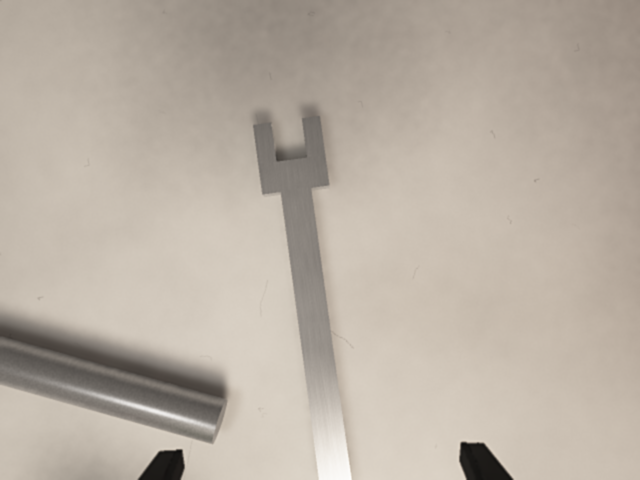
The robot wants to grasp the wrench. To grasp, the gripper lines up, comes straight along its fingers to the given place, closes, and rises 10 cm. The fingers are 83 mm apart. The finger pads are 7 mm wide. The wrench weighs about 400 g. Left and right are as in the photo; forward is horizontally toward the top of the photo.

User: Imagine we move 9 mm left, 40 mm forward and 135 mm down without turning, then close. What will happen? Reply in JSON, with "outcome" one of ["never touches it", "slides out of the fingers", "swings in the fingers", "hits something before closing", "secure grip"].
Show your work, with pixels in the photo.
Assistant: Open fingertips: (237, 291) and (374, 288)
Their height above the table: 7 mm
Way in: clear.
The fingers overlap it by 6 mm from their tips.
Width at the pads: 19 mm
Once gripped, the pads press on it about 5° from head-on.
Weight: about 400 g
Center of mass: (309, 286)
The pads can hold that.
Answer: {"outcome": "secure grip"}

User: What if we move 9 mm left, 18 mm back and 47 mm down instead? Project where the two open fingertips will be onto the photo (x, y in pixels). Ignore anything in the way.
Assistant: (195, 452) and (400, 447)

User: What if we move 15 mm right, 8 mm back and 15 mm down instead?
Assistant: (242, 462) and (491, 456)

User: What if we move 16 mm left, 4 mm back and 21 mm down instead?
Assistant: (156, 442) and (394, 436)

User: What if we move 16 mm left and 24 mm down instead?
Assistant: (159, 428) and (393, 422)

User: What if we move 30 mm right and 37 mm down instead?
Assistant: (290, 415) and (507, 410)

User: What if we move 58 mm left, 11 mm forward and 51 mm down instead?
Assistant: (83, 375) and (282, 370)
